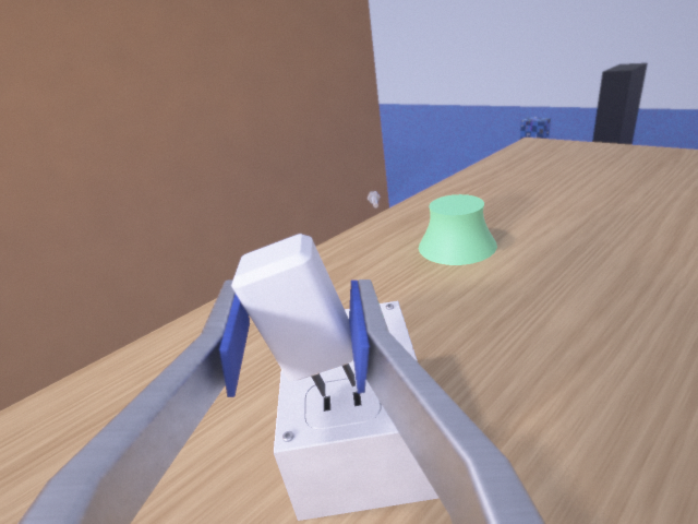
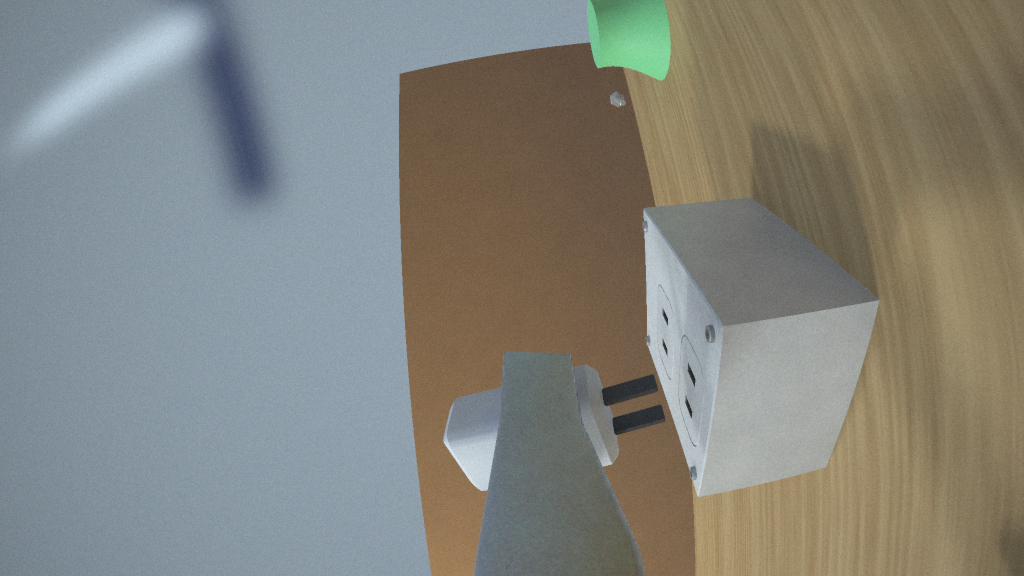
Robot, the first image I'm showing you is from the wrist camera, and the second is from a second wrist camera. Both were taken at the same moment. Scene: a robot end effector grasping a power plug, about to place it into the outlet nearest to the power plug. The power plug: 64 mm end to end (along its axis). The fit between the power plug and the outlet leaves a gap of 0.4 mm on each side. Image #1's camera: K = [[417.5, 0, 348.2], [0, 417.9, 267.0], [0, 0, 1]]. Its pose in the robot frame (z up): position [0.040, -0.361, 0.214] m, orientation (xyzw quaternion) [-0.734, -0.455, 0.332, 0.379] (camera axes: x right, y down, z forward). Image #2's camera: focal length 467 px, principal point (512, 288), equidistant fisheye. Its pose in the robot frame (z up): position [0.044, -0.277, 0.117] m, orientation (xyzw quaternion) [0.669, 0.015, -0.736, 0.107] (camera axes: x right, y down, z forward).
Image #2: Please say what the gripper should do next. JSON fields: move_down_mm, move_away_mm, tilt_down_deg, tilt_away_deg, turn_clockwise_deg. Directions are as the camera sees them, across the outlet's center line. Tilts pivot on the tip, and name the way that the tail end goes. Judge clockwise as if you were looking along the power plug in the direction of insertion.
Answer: {"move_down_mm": -0.6, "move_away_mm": 0.8, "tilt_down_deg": -8, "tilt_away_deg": -9, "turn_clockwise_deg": 0}

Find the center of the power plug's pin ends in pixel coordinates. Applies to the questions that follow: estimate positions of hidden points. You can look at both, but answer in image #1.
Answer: (338, 386)

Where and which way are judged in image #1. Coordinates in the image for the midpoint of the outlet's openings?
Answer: (342, 401)

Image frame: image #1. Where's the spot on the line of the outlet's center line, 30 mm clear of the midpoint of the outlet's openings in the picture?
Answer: (330, 345)

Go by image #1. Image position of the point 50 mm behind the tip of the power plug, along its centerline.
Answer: (286, 287)

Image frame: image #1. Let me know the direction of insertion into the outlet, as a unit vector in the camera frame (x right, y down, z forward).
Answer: [0.14, 0.86, 0.49]

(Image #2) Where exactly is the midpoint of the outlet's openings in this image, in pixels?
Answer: (690, 391)

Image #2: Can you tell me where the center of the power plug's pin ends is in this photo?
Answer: (660, 398)

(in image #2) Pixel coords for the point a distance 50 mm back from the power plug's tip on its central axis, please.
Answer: (501, 438)

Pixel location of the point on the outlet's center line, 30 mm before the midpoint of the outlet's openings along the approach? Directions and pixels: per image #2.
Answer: (591, 405)

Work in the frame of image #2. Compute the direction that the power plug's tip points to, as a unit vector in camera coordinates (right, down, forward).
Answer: [0.93, -0.29, -0.22]

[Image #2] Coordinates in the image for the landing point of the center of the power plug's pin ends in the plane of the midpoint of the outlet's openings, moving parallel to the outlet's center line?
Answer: (691, 393)

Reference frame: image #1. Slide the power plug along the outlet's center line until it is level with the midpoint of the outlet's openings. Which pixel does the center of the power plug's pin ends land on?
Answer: (342, 402)

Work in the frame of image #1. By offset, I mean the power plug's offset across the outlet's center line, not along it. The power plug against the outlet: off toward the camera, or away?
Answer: toward the camera

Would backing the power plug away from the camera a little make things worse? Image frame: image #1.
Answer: No

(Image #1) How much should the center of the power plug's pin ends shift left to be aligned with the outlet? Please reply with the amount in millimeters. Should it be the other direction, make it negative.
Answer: 0

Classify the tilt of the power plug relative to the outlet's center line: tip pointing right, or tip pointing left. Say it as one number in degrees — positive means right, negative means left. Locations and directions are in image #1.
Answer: 12

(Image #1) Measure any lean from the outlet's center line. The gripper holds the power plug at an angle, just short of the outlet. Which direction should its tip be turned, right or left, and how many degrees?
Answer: Left, 12 degrees
